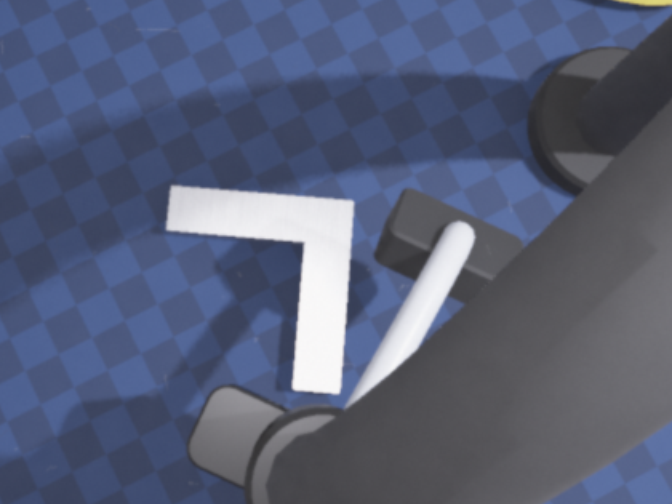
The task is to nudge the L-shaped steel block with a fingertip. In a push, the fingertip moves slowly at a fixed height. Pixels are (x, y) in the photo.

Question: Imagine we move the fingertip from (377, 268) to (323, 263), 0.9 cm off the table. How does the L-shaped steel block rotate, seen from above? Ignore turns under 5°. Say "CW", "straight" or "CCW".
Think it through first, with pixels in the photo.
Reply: In the photo, it goes mostly left.
The center of mass is at (287, 261).
The push's line passes through the center of mass.
Pushing left, through the center of mass, slides it with almost no turn.
Answer: straight
